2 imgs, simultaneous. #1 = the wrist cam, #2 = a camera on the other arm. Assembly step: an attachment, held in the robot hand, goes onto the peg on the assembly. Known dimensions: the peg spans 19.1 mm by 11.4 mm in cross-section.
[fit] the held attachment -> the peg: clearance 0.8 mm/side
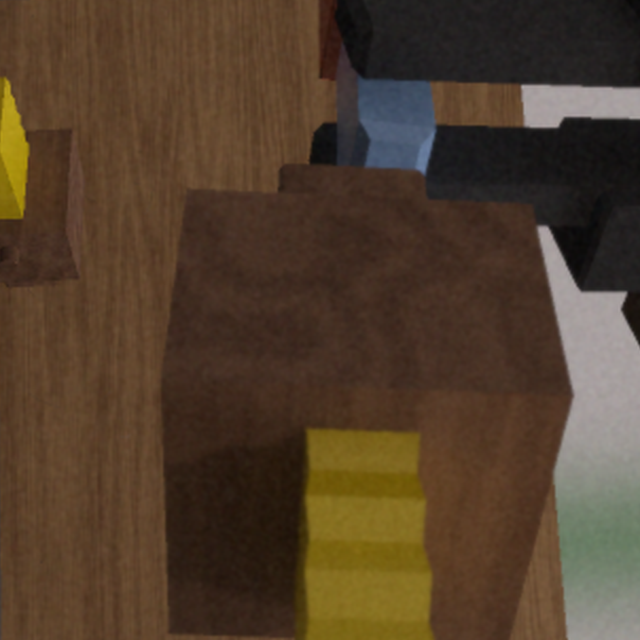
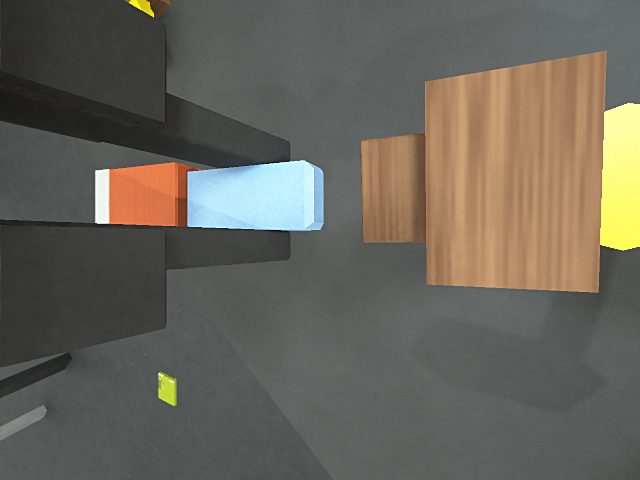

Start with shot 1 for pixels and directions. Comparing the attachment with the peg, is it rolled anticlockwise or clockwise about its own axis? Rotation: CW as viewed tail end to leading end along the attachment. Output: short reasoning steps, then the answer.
Across its leading end, its midline runs from (275, 240) to (414, 246)
Matched to the peg, that would run from (276, 235) to (413, 251)
So it's rolled about 5° anticlockwise
So: anticlockwise
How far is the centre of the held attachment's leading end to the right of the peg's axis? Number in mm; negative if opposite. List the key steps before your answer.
Leading end at (345, 243), peg at (386, 183)
Gap along the axis ≈ 13.6 mm
Pushed straight on, it lands at (343, 184)
Its miss has a component of 42.5 px to the left
Scale that way ≈ 6.7 px/mm
Offset = 42.5 / 6.7 = 6.3 mm
So: -6.3
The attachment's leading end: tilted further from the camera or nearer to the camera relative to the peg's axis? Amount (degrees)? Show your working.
If it were straight, the attachment would be seen about 40° from end-on
It's seen about 40° from end-on
Its tail end leans 40 - 40 = 0°
So: 0°
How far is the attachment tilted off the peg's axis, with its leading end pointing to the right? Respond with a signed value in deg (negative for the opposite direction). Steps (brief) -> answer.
Leading end at (345, 243)
50 mm back along its center line: (352, 537)
If it were straight, that would be at (352, 537)
The difference has a component of 0.0 px to the right
At about 9.15 px/mm, that's 0.0 / 9.15 = 0.0 mm
Its tail end leans asin(0.0 / 50) = 0° that way
So: 0
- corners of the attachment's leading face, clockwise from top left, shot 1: (279, 161), (425, 168), (405, 317), (272, 311)
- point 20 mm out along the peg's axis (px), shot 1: (392, 272)
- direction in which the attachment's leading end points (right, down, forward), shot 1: [0.00, -0.62, 0.78]
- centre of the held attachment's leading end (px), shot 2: (370, 193)
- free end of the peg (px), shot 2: (318, 196)
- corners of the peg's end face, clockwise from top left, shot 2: (313, 168), (323, 173), (323, 223), (313, 222)
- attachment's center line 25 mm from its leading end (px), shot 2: (462, 188)
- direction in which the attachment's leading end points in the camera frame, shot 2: [-0.92, 0.00, 0.38]
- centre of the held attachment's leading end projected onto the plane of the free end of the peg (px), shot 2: (326, 195)
